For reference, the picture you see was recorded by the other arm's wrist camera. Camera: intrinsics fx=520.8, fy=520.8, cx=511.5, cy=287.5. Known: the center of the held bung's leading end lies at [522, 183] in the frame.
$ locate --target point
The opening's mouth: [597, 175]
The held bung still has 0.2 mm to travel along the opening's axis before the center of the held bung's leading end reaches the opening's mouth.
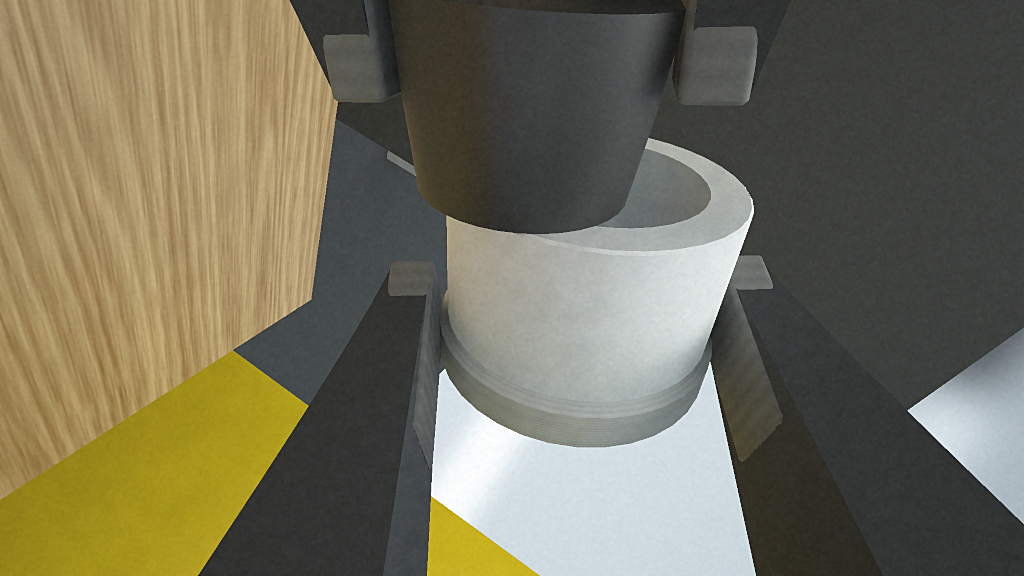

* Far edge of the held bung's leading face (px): [532, 147]
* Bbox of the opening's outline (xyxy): [487, 137, 710, 228]
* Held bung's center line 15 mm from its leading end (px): [531, 75]
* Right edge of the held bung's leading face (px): [626, 194]
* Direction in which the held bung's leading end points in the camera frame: [-0.06, 0.82, 0.57]
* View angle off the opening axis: 68°
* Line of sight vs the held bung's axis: 67°
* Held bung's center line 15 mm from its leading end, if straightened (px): [531, 75]
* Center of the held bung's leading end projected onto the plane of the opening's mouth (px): [522, 184]

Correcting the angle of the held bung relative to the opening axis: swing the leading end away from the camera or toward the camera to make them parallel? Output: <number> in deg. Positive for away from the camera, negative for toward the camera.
0

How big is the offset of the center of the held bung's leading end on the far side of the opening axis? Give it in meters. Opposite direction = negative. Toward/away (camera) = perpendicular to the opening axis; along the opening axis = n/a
-0.0065

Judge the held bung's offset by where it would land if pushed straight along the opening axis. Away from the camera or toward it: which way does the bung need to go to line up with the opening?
away
